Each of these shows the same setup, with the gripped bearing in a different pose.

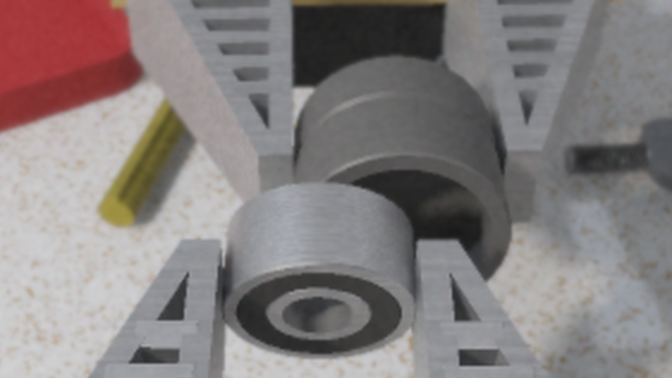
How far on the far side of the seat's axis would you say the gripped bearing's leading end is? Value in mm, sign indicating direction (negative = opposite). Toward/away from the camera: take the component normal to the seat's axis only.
-4.4
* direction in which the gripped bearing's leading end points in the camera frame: [0.01, -0.79, 0.62]
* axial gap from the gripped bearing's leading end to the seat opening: 3.5 mm

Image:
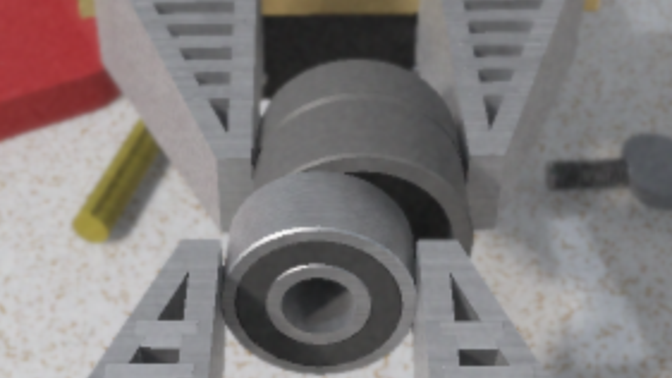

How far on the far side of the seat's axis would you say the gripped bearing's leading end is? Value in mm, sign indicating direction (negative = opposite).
-0.7
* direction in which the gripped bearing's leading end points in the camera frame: [0.03, -0.55, 0.83]
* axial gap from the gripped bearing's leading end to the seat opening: 0.9 mm

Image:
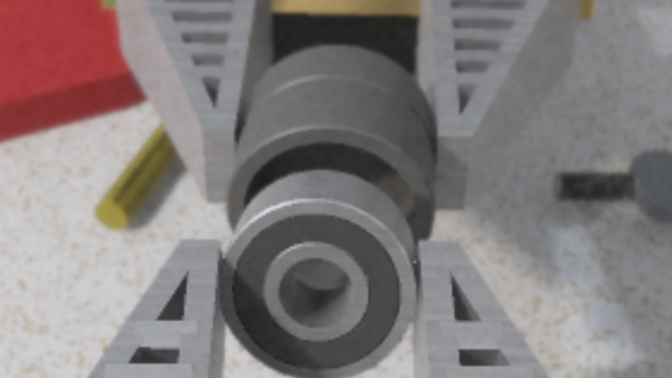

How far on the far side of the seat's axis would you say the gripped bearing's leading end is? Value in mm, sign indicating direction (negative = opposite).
-2.0
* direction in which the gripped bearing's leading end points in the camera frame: [0.09, -0.27, 0.96]
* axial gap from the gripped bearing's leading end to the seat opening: 11.8 mm

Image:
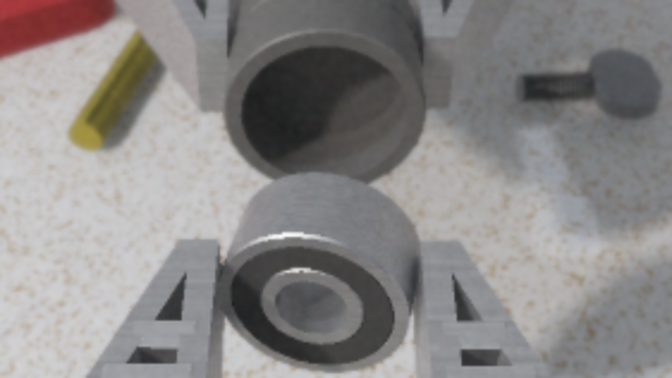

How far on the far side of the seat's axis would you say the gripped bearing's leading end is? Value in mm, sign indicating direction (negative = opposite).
3.1
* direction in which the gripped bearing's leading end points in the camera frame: [0.20, -0.60, 0.77]
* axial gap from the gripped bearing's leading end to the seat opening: 23.8 mm

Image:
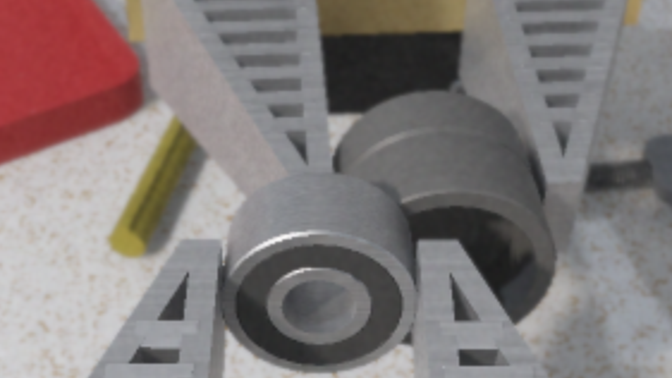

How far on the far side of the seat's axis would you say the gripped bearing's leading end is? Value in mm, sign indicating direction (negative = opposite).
-8.8
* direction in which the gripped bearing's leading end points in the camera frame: [0.01, -0.58, 0.81]
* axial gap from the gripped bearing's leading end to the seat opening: 0.7 mm
